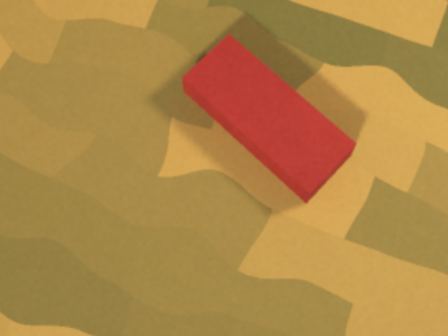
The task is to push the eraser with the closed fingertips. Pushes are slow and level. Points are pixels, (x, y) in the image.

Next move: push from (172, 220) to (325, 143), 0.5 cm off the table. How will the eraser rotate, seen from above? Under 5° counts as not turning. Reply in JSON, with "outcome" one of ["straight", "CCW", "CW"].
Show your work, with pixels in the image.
In the image, it goes mostly right.
The center of mass is at (266, 116).
The push's line passes below the center of mass.
Pushing right, below the center of mass, turns it counterclockwise.
Answer: {"outcome": "CCW"}
